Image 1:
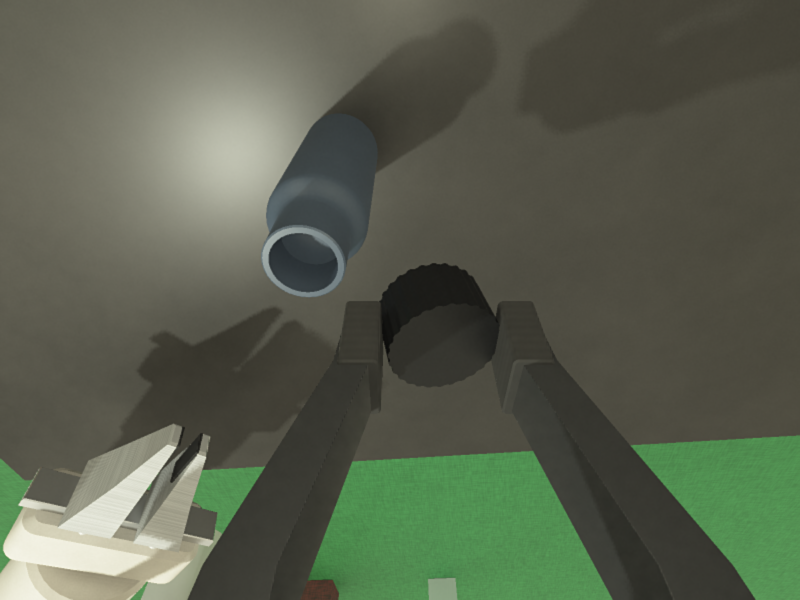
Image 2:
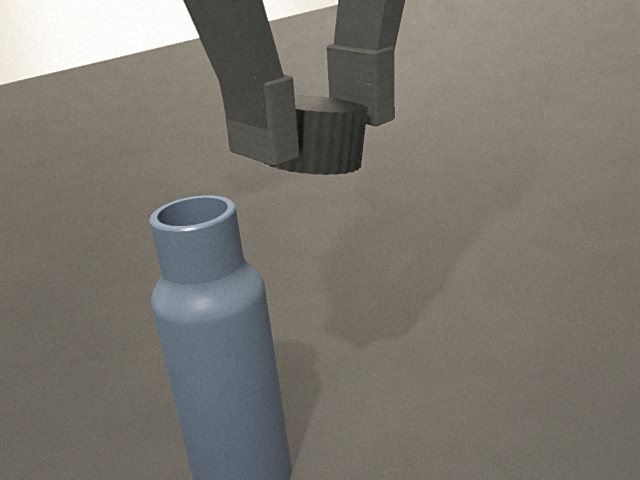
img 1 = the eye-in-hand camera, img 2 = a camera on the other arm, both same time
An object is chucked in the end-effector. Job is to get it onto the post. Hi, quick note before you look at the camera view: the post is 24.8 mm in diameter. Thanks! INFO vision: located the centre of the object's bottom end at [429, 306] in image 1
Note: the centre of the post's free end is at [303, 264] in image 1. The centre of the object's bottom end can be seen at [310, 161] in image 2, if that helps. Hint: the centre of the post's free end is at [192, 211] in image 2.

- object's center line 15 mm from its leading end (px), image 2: [314, 112]
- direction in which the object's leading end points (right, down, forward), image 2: [-0.09, 0.94, 0.34]
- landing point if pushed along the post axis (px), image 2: [312, 178]
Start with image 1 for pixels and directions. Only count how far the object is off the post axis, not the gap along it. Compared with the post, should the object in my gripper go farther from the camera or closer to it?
It should go closer to the camera.
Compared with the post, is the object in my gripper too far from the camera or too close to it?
It's too far from the camera.
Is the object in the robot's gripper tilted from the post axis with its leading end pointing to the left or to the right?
left
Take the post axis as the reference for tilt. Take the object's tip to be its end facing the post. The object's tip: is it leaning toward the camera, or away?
toward
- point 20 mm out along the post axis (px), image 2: [179, 144]
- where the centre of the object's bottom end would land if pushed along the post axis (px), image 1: [428, 295]
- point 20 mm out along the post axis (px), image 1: [289, 304]
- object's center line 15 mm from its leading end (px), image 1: [442, 341]
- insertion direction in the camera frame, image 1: [0.00, -0.61, 0.80]
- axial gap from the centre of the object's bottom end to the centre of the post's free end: 5.7 mm
